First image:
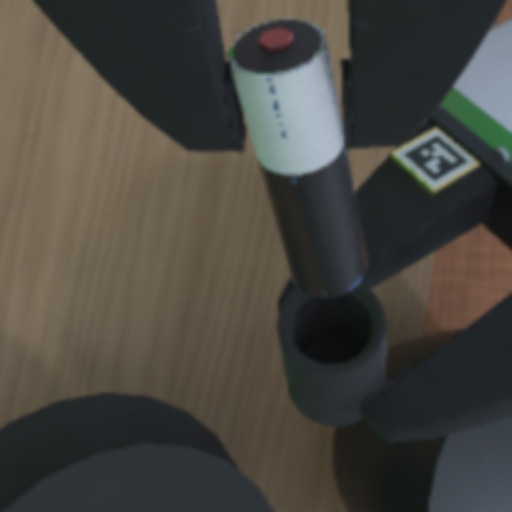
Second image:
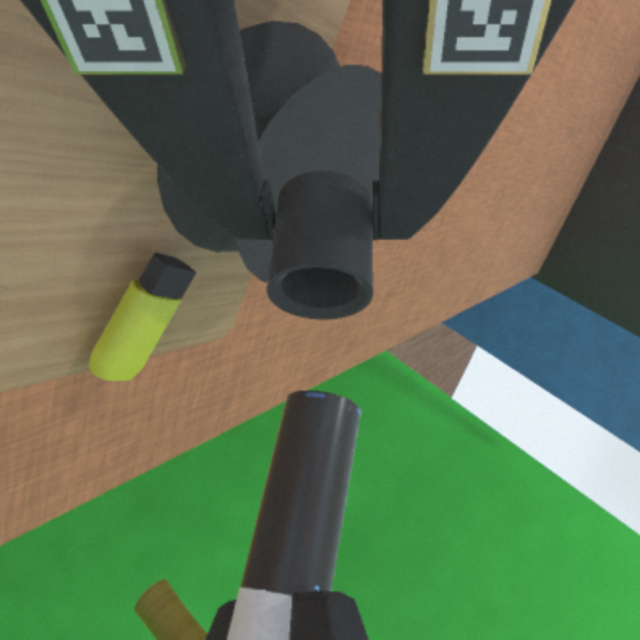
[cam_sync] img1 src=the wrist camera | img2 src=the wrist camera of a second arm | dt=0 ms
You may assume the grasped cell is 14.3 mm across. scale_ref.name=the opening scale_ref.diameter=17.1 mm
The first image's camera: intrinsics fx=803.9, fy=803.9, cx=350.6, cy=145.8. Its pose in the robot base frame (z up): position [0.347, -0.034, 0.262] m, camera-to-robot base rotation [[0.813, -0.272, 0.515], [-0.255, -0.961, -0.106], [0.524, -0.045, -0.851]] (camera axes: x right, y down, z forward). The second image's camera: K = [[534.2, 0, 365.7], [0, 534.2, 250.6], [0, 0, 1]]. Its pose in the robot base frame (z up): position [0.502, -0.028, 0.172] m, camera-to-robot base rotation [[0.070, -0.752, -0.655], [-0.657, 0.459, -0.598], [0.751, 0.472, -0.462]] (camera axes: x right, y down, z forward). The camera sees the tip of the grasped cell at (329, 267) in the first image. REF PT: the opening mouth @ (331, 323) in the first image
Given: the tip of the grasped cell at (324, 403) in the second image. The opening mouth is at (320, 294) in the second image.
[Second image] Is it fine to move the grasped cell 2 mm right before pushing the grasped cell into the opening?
Not yet. That move goes the wrong way. Swing the grasped cell's back end 9° right, pivoting on its tip. Shift the grasped cell 2 mm left. Then guide it straight in.
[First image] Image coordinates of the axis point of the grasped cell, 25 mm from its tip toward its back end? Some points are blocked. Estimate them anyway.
(306, 170)
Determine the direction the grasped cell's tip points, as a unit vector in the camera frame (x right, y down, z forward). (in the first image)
[0.13, 0.74, 0.66]
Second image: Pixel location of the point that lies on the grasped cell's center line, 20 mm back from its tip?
(300, 518)
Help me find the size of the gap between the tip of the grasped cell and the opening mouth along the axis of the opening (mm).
24
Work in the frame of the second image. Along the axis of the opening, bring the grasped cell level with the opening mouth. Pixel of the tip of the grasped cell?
(329, 296)
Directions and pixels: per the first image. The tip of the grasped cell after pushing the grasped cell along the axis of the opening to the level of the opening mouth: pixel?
(334, 331)
